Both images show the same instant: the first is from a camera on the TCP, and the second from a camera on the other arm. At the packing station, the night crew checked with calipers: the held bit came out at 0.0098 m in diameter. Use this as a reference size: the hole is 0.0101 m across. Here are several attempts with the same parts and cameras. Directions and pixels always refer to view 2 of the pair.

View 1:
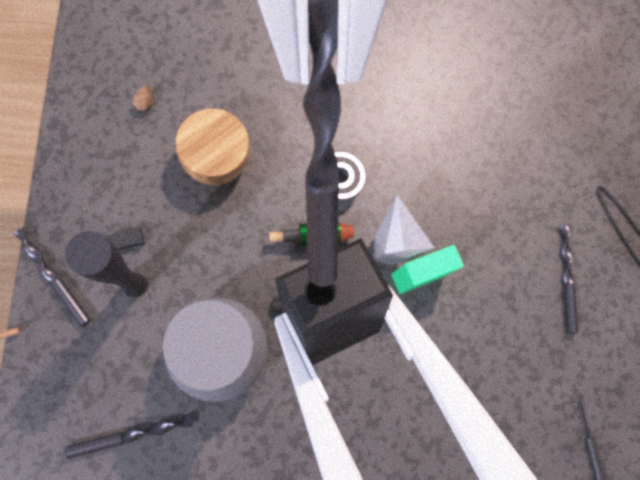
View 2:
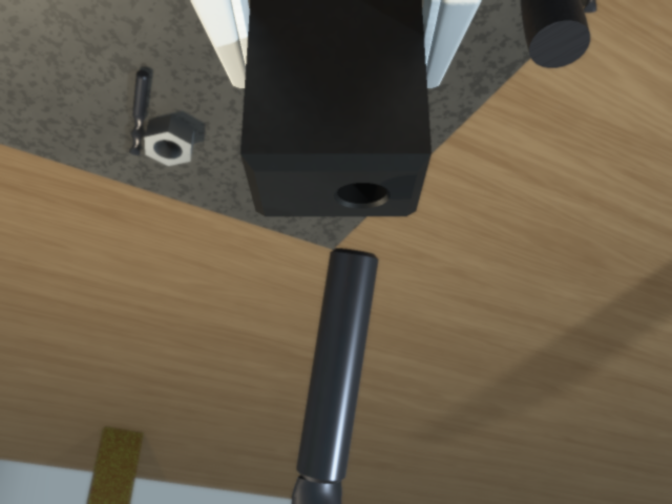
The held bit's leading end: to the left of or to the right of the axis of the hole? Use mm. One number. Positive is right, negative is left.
-2

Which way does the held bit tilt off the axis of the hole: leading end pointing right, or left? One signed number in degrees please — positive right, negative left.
10

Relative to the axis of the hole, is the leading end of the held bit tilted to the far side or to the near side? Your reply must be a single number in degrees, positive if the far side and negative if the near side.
-18

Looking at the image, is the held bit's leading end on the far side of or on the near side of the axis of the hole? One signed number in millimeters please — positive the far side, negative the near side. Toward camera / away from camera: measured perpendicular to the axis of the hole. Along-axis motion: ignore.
1

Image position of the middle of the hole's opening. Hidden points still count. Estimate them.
(361, 196)

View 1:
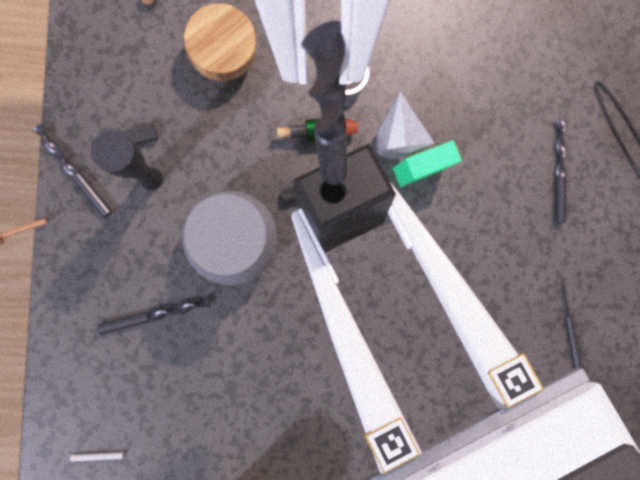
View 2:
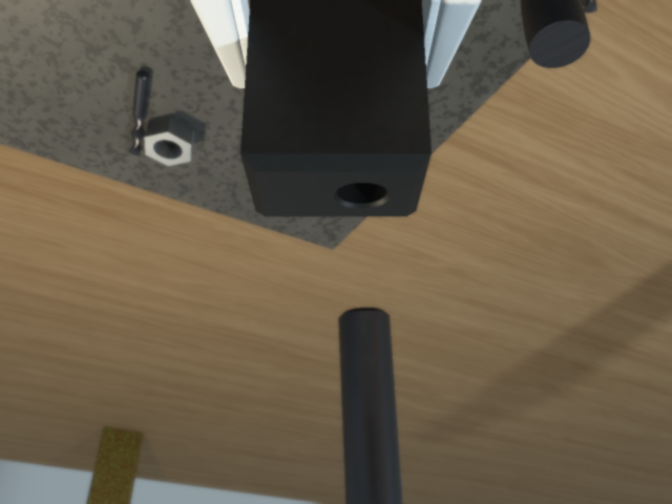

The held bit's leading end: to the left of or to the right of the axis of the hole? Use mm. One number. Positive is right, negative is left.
0

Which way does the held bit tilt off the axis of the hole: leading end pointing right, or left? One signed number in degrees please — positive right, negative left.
-2

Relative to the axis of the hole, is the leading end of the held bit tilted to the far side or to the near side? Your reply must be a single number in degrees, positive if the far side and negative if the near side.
-1

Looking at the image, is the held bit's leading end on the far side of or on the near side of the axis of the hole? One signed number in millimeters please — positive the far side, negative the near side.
0

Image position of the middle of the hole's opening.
(361, 196)

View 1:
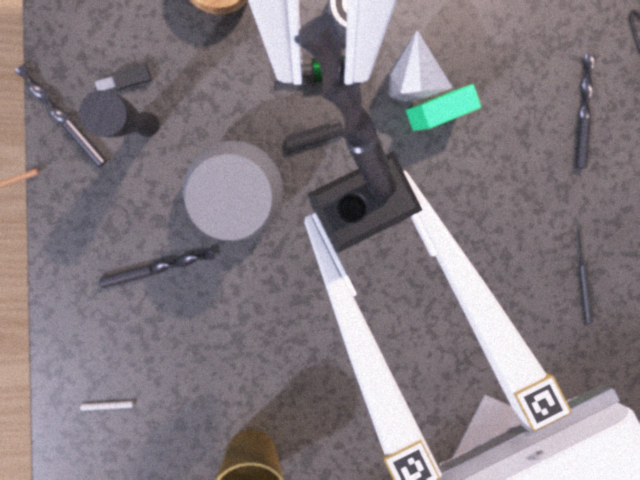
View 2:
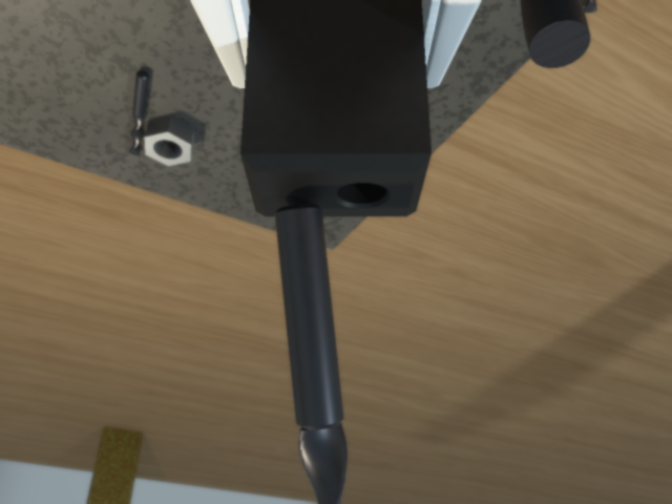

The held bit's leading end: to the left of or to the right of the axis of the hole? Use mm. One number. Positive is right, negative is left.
-13

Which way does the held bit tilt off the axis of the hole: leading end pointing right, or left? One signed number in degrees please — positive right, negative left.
-6

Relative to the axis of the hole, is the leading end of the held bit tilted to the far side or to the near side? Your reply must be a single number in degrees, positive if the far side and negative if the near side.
-19

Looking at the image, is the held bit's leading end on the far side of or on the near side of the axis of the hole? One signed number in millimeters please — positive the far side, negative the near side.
2

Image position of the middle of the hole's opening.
(361, 196)
